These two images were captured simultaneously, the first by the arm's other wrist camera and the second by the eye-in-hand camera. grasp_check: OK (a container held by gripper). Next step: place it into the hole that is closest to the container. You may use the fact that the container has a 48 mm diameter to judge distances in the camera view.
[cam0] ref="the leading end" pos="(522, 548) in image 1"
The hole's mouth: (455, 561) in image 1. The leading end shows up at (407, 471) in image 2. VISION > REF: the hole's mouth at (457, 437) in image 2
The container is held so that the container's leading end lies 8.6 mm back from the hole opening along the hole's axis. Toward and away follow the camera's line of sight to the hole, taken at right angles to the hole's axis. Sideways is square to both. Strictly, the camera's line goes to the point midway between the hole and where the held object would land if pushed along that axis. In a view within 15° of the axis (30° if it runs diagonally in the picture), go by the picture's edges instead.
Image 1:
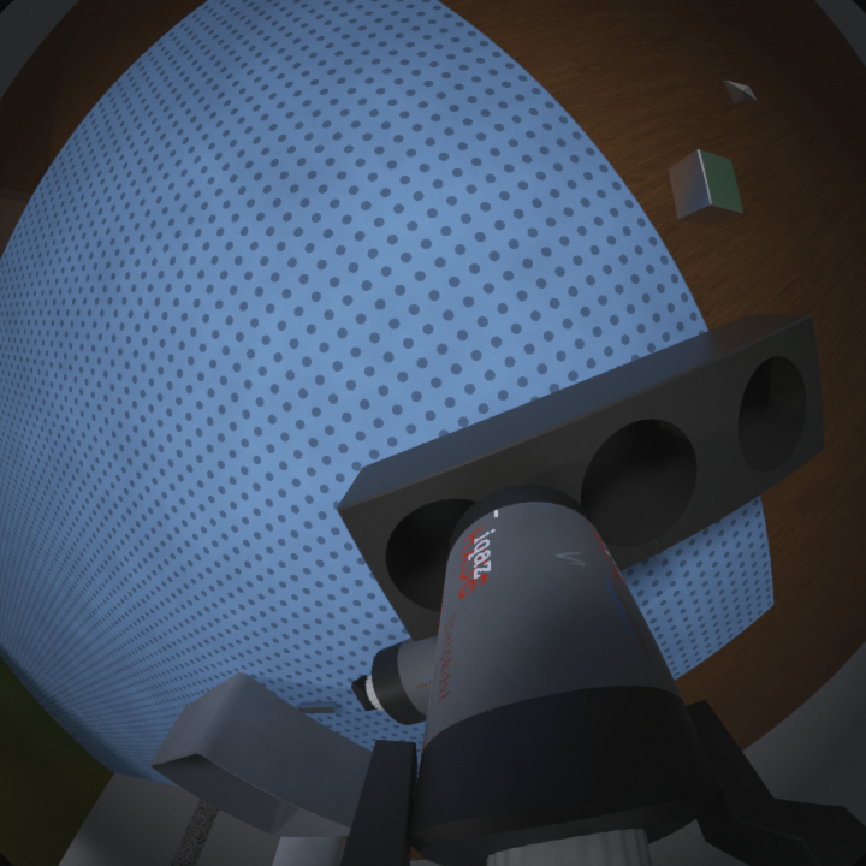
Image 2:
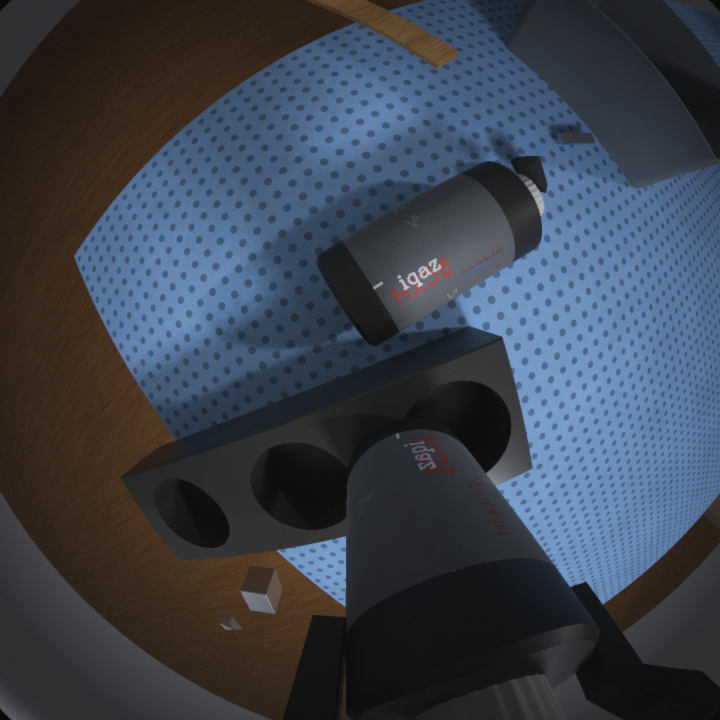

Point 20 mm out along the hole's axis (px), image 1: (455, 596)
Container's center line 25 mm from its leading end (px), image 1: (531, 597)
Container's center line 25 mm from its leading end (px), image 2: (419, 507)
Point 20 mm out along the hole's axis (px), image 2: (471, 460)
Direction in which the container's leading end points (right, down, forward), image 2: [-0.03, -0.17, 0.98]
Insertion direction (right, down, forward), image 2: [0.04, -0.20, 0.98]
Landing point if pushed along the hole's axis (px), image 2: (405, 460)
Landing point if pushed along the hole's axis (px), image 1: (518, 536)
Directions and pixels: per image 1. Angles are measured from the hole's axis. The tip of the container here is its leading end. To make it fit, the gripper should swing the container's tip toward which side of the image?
Left
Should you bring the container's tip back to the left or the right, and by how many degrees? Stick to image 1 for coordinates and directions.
The left, 4°
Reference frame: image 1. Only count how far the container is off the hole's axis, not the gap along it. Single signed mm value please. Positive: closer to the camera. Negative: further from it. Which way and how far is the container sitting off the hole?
5.8
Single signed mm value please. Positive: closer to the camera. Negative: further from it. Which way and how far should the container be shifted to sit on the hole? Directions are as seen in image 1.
-5.8
